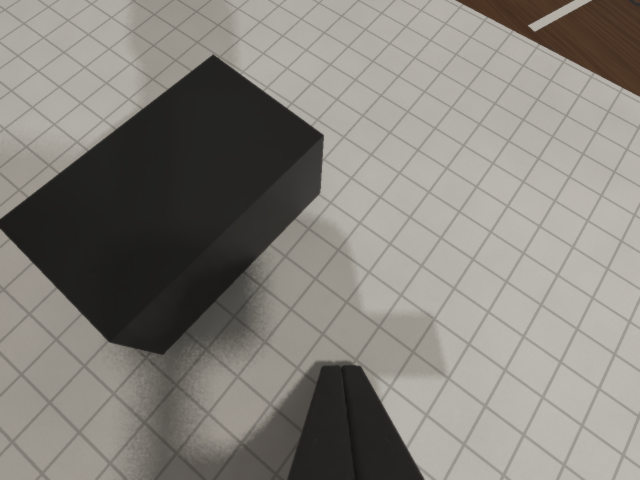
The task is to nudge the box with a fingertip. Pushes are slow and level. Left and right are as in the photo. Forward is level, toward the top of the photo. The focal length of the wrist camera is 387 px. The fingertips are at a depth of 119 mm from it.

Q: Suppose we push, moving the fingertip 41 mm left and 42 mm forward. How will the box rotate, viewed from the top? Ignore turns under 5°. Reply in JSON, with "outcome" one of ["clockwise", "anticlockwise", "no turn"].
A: {"outcome": "no turn"}

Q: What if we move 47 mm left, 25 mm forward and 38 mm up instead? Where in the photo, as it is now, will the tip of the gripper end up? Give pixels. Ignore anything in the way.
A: (151, 256)

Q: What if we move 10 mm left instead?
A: (309, 374)

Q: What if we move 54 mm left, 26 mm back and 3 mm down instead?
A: (152, 468)

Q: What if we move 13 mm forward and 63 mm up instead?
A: (368, 278)

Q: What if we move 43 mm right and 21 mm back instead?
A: (489, 449)
